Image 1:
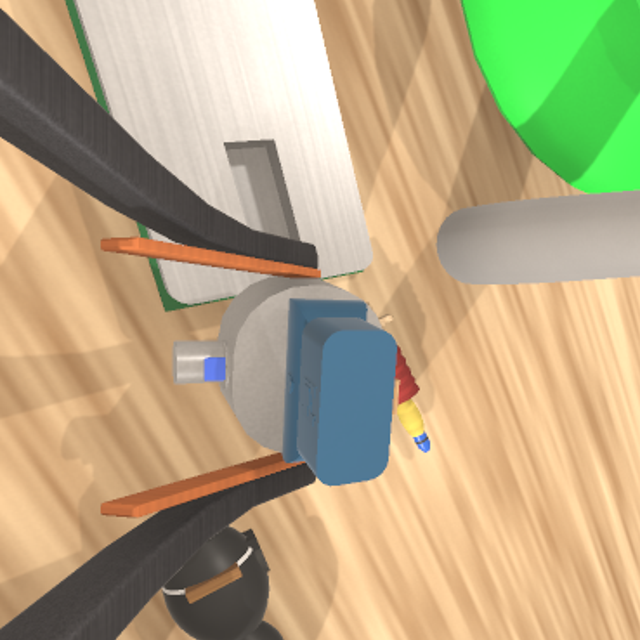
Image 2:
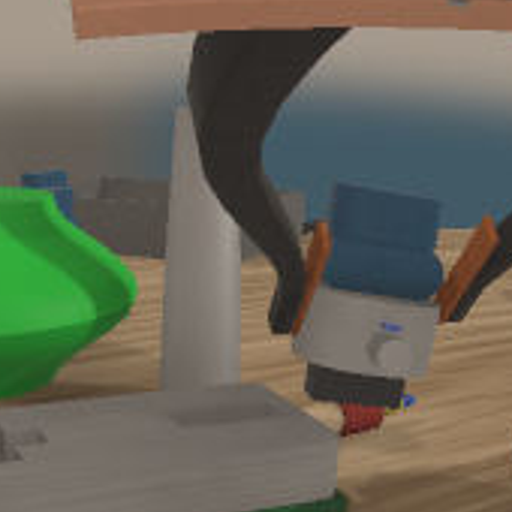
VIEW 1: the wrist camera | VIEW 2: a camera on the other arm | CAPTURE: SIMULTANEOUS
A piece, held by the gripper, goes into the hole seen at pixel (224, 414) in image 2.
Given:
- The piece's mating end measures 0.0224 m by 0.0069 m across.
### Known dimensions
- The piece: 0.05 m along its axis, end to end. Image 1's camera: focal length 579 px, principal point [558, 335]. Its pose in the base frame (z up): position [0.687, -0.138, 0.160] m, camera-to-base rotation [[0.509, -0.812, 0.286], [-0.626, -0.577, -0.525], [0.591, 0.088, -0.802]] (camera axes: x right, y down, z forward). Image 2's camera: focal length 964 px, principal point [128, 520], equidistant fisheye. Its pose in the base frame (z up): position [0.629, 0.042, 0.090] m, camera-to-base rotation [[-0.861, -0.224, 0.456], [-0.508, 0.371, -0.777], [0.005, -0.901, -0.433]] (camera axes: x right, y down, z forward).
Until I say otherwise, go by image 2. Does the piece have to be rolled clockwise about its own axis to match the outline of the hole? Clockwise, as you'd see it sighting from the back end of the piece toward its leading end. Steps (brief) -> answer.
Across its leading end, its midline runs from [309, 396] to [392, 405]
Matched to the hole, that would run from [313, 399] to [387, 402]
So it's rolled about 15° clockwise
Final answer: No
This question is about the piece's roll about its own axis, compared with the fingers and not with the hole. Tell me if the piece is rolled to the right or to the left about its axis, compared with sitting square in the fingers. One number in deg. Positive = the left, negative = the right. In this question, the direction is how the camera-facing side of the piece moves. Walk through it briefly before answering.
Across its leading end, its midline runs from [309, 396] to [392, 405]
Square in the fingers, that would run from [308, 396] to [392, 405]
So it's rolled about 0°
Final answer: 0
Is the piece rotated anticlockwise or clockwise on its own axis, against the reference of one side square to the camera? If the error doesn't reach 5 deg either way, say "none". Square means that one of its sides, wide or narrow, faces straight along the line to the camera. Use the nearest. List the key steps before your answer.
Across its leading end, its midline runs from [309, 396] to [392, 405]
Square to the camera, that would run from [307, 392] to [395, 409]
So it's rolled about 20° anticlockwise
Final answer: Anticlockwise
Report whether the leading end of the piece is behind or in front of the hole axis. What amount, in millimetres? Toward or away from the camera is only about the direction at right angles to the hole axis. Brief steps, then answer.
Leading end at [351, 401], hole at [224, 414]
Gap along the axis ≈ 1.8 mm
Pushed straight in, it lands at [350, 408]
Its miss has a component of 15.5 px away from the viewer
Scale that way ≈ 1.39 px/mm
Offset = 15.5 / 1.39 = 11.2 mm
Final answer: Behind, 11.2 mm
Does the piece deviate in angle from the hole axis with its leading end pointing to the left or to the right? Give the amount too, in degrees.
Left, 6 deg
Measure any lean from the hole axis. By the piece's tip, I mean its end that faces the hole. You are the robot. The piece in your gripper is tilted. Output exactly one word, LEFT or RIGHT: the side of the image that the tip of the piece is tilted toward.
LEFT
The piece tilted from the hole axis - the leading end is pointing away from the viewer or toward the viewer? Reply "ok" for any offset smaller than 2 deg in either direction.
Toward
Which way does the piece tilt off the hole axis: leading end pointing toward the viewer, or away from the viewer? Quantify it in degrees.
Toward, 4 deg
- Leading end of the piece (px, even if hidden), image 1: [280, 342]
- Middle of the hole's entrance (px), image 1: [265, 201]
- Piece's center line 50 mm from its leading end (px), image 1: [357, 408]
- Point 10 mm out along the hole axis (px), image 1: [274, 196]
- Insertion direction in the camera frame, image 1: [-0.59, -0.09, 0.80]
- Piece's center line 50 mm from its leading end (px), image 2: [388, 191]
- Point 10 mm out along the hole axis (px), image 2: [226, 372]
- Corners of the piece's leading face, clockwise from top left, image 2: [305, 392], [388, 401], [397, 409], [312, 400]
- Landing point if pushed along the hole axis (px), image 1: [279, 341]
